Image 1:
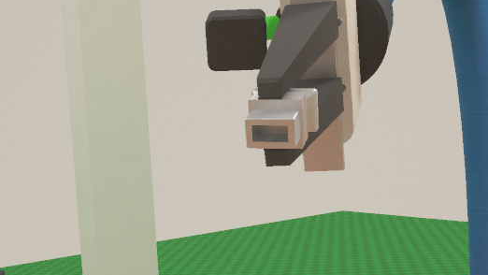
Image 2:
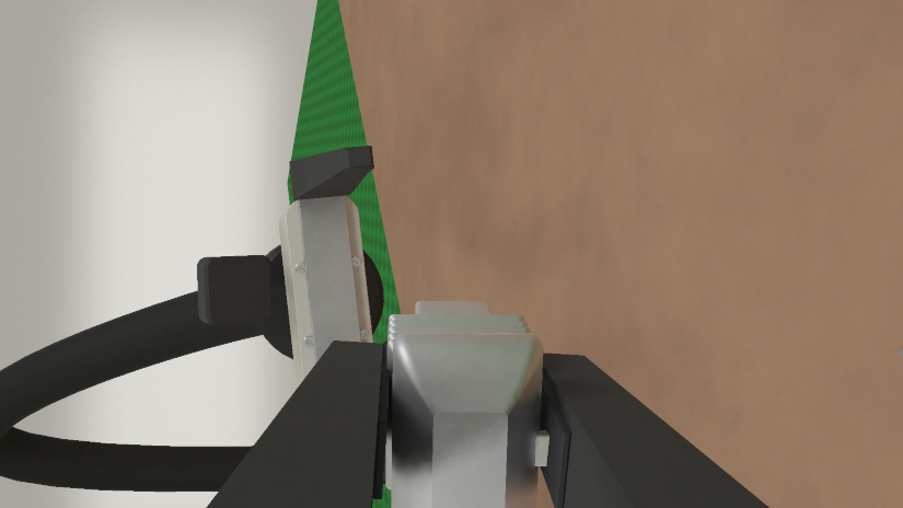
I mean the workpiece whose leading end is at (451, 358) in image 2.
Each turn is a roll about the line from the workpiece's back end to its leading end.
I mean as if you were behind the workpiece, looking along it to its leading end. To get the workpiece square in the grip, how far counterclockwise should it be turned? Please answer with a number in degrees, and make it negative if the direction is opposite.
-3.0
